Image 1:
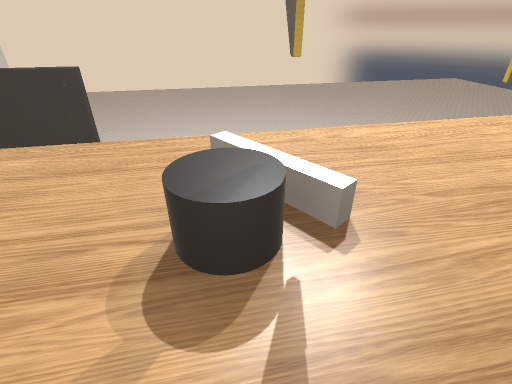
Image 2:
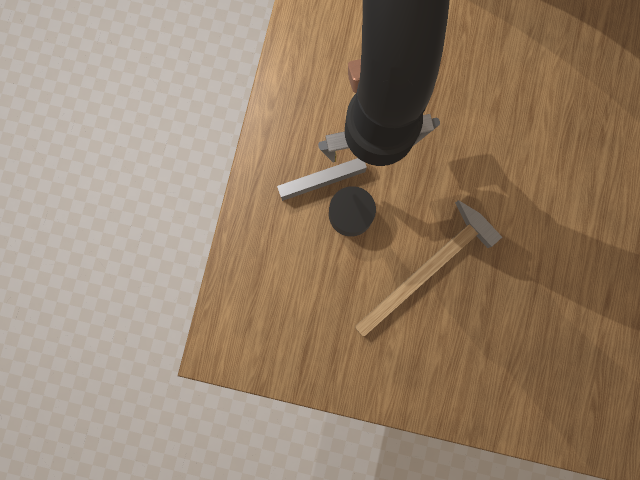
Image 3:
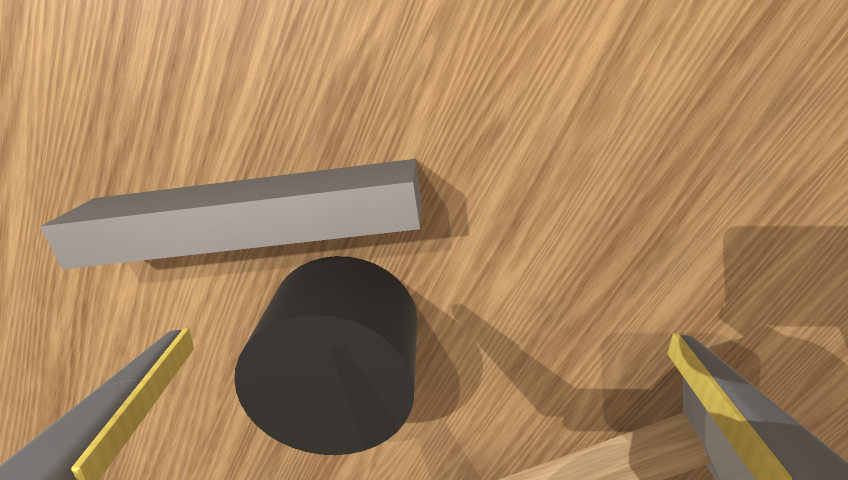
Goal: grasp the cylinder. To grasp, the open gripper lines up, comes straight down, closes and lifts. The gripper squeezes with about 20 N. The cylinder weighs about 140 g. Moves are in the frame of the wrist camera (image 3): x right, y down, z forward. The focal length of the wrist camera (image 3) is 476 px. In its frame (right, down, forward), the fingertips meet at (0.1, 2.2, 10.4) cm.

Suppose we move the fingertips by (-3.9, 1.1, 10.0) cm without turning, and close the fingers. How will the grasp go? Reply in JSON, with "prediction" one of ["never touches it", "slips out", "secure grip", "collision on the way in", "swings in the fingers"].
{"prediction": "secure grip"}

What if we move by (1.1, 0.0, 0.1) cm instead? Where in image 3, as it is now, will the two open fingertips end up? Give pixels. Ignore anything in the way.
(244, 337) and (715, 341)

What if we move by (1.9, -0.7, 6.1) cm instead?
(331, 282) and (632, 285)

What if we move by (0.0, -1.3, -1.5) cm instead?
(153, 287) and (708, 292)
